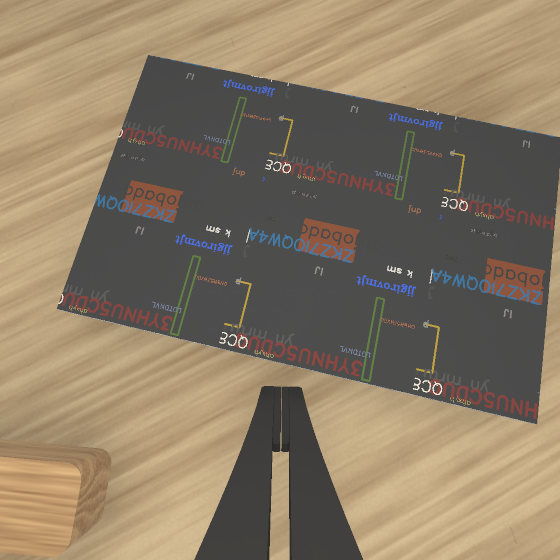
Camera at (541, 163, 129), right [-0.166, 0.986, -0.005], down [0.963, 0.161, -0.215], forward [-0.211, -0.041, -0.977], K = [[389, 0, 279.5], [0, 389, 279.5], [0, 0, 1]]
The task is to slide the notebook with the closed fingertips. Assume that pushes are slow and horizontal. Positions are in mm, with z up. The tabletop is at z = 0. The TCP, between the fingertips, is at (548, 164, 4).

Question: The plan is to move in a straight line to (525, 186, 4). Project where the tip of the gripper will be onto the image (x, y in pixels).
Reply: (359, 328)

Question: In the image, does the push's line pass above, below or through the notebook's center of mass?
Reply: Below it

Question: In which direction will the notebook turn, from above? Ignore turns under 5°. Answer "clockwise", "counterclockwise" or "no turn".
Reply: counterclockwise
